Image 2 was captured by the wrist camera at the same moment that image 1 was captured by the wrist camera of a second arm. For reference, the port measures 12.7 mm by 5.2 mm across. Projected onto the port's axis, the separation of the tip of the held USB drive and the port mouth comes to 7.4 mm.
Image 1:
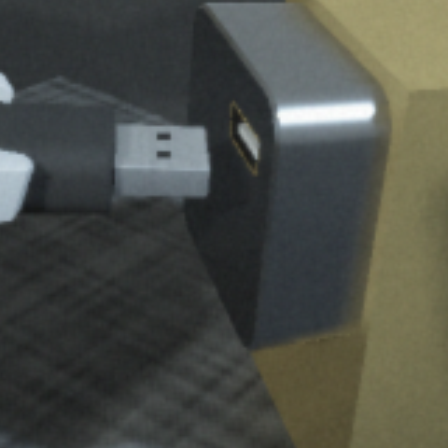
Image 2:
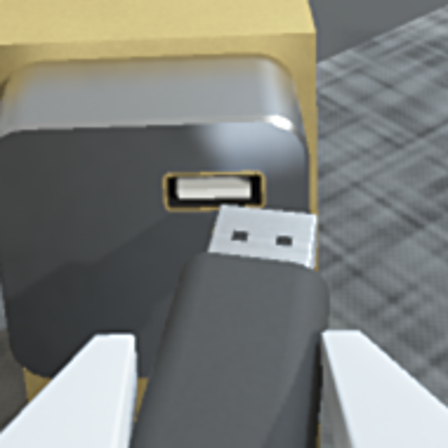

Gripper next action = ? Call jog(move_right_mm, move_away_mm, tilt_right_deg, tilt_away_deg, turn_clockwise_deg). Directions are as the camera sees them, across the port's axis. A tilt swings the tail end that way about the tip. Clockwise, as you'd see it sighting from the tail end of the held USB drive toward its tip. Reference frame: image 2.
jog(-6.6, 0.2, 12, 1, 0)

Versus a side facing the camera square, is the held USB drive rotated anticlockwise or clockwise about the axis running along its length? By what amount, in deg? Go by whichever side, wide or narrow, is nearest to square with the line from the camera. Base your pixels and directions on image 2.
11 degrees anticlockwise
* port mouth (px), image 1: [244, 137]
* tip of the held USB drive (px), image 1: [206, 161]
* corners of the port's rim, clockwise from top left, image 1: [232, 102], [259, 142], [255, 174], [230, 133]
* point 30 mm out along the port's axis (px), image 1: [20, 154]
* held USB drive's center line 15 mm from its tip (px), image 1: [89, 158]
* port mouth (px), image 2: [214, 191]
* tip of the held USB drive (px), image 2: [268, 223]
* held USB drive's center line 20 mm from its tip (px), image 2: [244, 343]
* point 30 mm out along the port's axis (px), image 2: [221, 371]
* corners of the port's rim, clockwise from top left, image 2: [165, 176], [261, 173], [262, 206], [167, 208]
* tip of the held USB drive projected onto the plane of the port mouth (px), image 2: [264, 187]
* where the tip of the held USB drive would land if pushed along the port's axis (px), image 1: [258, 157]

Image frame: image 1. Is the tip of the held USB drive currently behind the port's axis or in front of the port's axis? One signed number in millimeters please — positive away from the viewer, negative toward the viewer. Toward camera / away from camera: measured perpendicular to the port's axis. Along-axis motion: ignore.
-6.0

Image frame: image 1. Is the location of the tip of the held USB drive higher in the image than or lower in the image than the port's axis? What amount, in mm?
2.9 mm lower
